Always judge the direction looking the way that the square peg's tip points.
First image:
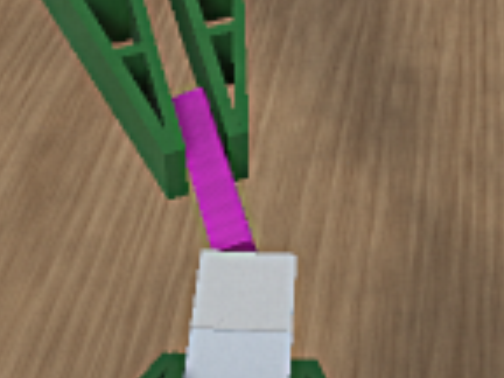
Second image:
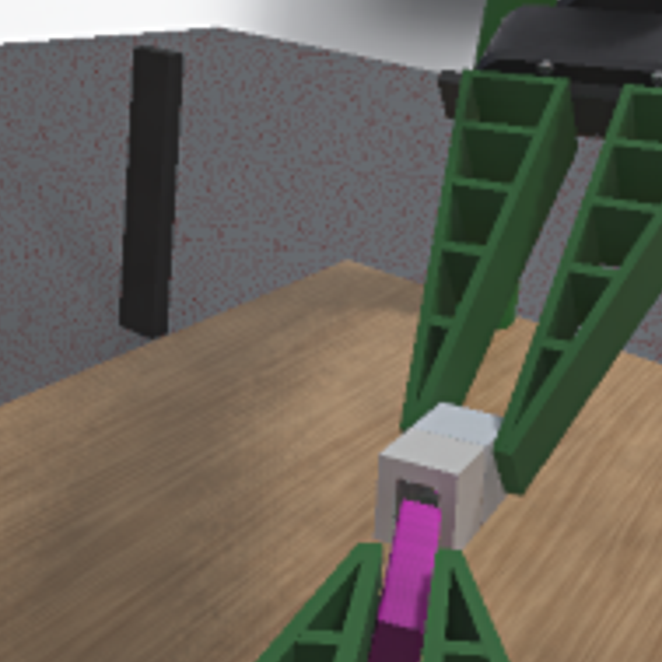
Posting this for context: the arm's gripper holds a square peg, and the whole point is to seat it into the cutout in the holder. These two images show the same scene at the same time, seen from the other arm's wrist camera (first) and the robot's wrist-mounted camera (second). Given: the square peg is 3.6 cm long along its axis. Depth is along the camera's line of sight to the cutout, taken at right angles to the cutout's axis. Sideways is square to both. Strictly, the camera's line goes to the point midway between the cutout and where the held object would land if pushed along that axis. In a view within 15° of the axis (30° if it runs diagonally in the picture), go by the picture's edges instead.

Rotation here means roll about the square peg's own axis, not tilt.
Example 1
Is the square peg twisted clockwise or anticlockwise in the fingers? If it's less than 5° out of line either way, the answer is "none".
Clockwise
